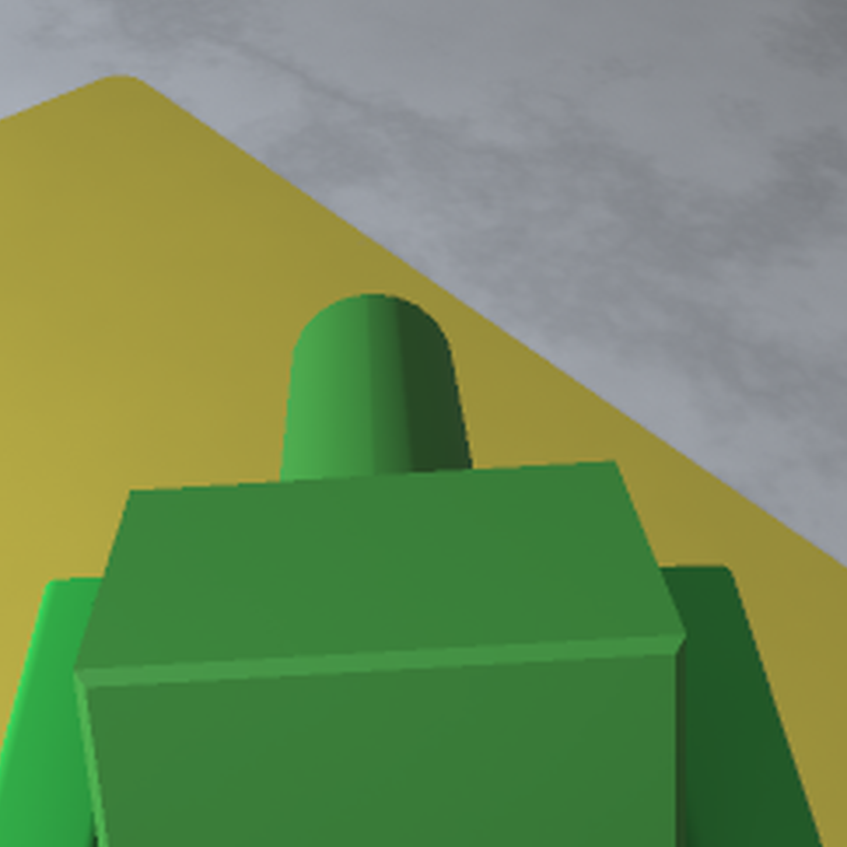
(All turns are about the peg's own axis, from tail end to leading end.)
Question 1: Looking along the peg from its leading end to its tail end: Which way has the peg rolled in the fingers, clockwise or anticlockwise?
clockwise

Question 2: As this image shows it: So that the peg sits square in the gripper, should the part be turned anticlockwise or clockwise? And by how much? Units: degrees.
clockwise, 2°

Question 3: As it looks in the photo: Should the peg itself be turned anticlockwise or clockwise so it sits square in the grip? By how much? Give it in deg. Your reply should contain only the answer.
clockwise, 2°

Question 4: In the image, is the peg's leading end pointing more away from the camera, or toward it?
away
